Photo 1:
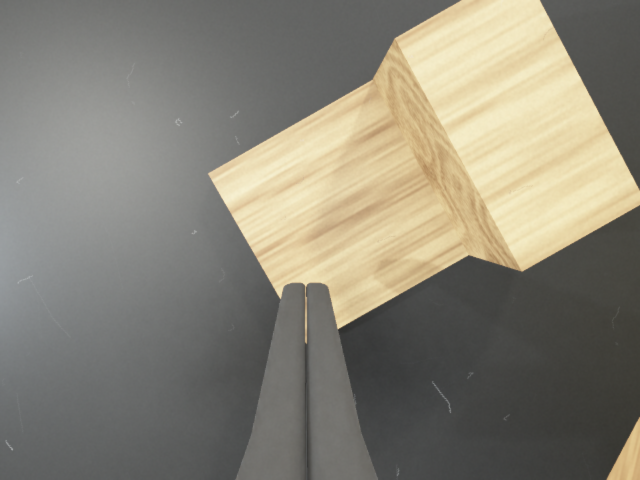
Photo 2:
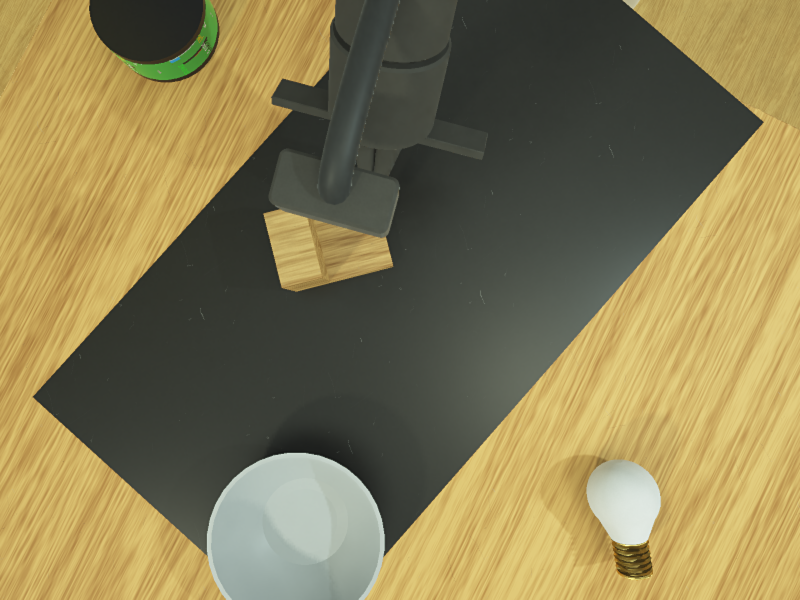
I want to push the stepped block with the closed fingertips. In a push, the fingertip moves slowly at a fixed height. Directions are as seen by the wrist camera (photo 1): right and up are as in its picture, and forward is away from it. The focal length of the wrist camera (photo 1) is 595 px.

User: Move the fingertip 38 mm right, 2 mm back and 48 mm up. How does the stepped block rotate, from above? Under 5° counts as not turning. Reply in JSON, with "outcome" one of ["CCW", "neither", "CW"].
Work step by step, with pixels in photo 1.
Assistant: The push goes from (305, 290) to (470, 83).
In photo 1, it goes mostly up.
The center of mass is at (439, 159). Projected to the push's height, it's at (453, 155).
The push's line passes left of the center of mass.
Pushing up, left of the center of mass, turns it clockwise.
Answer: {"outcome": "CW"}

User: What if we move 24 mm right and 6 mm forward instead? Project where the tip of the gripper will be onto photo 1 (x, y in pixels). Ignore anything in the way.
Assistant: (405, 288)
